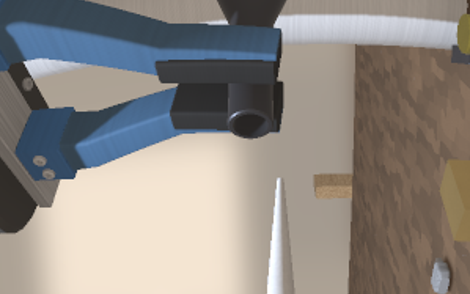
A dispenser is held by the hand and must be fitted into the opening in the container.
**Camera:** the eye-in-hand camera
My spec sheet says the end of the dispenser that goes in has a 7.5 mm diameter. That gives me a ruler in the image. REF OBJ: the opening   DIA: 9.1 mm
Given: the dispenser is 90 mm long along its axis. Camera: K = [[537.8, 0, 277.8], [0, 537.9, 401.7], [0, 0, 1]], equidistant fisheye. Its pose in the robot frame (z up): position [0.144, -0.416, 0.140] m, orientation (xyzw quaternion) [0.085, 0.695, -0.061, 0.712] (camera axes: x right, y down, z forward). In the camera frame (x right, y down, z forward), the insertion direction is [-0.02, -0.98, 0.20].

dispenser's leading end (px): [280, 179]
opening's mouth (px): [250, 125]
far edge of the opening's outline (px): [251, 136]
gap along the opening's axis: 21.1 mm
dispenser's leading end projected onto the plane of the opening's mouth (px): [278, 113]
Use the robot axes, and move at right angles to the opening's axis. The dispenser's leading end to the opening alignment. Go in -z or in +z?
+z
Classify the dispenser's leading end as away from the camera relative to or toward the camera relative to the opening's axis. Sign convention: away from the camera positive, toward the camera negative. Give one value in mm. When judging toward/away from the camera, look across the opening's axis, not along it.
-4.7
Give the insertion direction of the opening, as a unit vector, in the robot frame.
[0.00, -1.00, -0.01]
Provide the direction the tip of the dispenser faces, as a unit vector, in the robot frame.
[-0.23, -0.97, -0.03]
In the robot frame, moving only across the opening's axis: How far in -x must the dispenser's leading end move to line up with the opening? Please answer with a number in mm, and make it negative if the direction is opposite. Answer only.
-4.5
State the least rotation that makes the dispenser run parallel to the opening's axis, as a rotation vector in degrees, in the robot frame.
[-1, 0, 13]
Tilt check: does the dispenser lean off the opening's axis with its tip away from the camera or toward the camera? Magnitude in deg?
13.6 deg toward
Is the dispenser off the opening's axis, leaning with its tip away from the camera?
no
